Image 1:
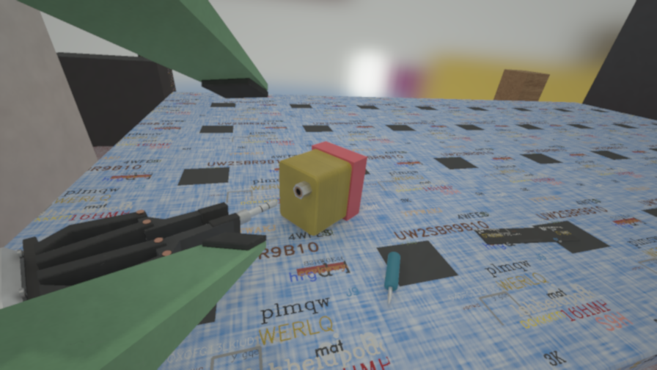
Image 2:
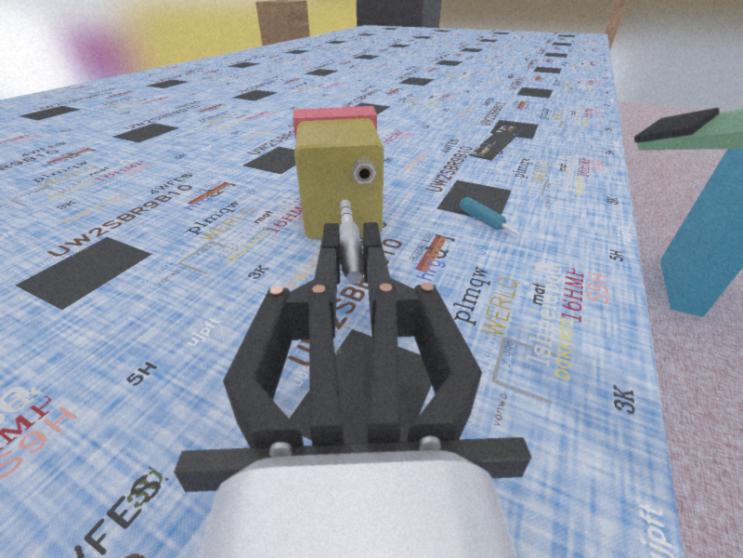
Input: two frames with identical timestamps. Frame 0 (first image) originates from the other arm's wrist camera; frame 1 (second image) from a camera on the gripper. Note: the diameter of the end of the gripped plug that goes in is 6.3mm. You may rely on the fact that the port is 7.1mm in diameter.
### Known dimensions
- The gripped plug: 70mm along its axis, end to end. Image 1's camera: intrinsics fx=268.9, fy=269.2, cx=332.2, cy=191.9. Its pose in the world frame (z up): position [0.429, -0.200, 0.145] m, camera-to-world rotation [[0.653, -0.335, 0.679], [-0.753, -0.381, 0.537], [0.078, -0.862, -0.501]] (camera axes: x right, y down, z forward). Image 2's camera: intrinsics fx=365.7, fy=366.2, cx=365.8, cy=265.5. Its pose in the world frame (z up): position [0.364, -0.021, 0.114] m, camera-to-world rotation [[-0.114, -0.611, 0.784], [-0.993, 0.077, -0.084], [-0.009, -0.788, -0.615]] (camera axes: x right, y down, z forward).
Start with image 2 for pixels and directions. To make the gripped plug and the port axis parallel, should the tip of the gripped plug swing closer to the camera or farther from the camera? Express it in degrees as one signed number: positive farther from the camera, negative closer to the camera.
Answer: -1
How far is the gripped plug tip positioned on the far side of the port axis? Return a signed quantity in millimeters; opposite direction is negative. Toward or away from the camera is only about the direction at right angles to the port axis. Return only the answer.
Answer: 9.2
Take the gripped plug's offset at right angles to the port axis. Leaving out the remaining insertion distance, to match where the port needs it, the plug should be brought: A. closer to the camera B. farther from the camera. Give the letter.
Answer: A
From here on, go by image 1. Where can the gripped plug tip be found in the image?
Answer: (275, 202)
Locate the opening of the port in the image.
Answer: (298, 191)
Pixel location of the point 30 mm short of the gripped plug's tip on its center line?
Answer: (247, 214)
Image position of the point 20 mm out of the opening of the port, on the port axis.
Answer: (281, 199)
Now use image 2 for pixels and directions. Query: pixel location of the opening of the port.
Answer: (364, 173)
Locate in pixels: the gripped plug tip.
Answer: (345, 203)
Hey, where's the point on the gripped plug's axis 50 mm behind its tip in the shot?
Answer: (351, 251)
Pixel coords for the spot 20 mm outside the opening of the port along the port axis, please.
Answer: (368, 188)
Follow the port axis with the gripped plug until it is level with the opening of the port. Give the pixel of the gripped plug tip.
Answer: (343, 192)
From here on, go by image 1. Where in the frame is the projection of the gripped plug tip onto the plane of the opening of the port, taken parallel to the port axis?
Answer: (288, 196)
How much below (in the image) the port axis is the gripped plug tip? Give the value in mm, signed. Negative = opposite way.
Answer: 0.3
